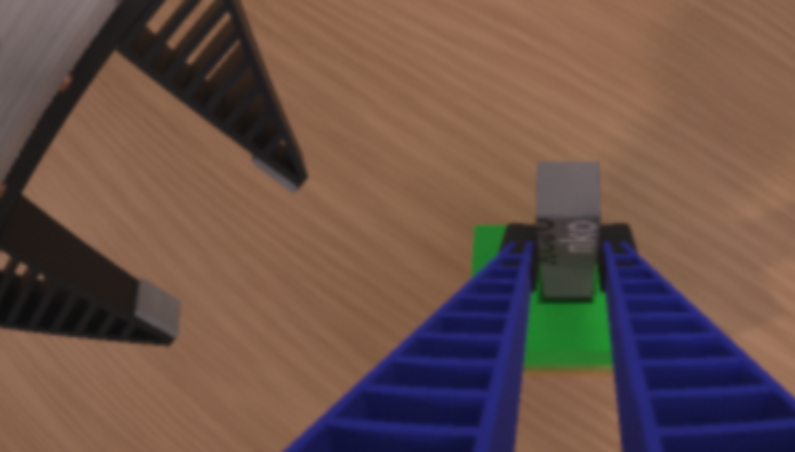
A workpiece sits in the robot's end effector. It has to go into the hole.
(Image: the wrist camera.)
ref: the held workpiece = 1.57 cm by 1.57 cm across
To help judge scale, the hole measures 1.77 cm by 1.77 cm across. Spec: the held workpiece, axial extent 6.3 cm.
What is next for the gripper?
It's lined up and straight, so slide it straight in.

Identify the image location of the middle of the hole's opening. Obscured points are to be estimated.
(566, 276)

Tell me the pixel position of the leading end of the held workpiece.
(568, 275)

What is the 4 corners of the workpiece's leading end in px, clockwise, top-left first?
(545, 253), (591, 253), (591, 297), (544, 297)

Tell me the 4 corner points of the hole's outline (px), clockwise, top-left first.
(541, 252), (592, 252), (593, 301), (540, 301)

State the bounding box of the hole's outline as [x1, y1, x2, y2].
[540, 252, 593, 301]

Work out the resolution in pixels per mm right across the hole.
3.0

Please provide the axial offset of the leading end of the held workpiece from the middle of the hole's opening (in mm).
1.2 mm

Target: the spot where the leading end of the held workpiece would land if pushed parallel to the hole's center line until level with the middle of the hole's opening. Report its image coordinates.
(568, 276)

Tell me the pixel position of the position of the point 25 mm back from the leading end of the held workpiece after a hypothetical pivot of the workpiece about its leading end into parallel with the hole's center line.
(568, 247)

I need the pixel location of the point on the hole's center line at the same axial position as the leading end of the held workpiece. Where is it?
(566, 275)

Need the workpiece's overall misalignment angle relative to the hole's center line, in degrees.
0 degrees
